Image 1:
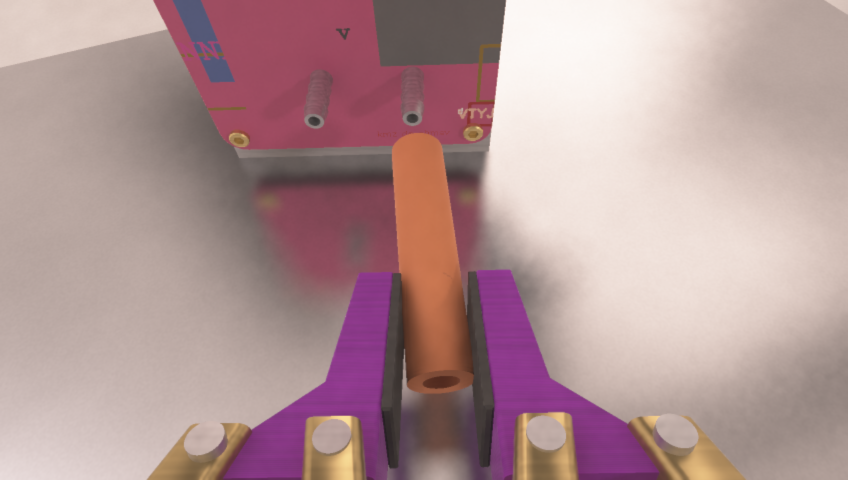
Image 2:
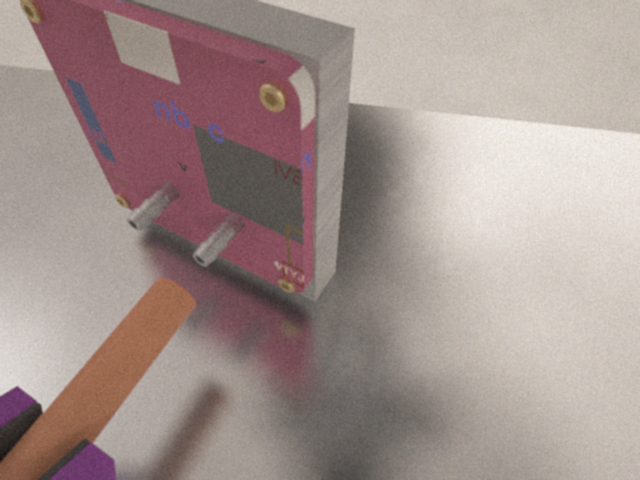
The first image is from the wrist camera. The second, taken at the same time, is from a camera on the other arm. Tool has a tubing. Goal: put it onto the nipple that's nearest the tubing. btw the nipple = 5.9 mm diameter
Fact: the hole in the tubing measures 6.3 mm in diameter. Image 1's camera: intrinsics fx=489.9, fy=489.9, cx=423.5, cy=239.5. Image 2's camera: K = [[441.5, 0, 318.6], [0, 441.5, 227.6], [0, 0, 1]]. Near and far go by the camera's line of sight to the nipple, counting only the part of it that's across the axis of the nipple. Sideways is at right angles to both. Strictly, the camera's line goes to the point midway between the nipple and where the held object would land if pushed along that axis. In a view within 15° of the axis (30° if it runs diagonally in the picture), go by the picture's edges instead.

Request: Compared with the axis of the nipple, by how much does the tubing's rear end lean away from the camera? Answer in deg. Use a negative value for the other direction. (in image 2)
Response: -2
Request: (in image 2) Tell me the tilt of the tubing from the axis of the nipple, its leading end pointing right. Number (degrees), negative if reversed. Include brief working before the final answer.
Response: Leading end at [176, 292]
30 mm back along its center line: [88, 403]
If it were straight, that would be at [80, 398]
The difference has a component of 9.2 px right
At about 4.83 px/mm, that's 9.2 / 4.83 = 1.9 mm
Its rear end leans asin(1.9 / 30) = 4° that way, so its leading end points left
Answer: -4
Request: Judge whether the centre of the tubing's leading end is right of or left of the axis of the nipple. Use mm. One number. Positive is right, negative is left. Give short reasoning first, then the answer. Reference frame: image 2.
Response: Leading end at [176, 292], nipple at [199, 260]
Gap along the axis ≈ 10.3 mm
Pushed straight on, it lands at [203, 262]
Its miss has a component of 4.5 px right
Scale that way ≈ 3.87 px/mm
Offset = 4.5 / 3.87 = 1.2 mm
Answer: 1.2
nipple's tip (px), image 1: [412, 118]
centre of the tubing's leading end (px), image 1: [416, 150]
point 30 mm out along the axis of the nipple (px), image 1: [411, 219]
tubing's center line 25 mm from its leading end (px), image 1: [426, 240]
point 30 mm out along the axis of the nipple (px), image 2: [112, 354]
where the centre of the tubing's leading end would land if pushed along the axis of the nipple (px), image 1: [416, 119]
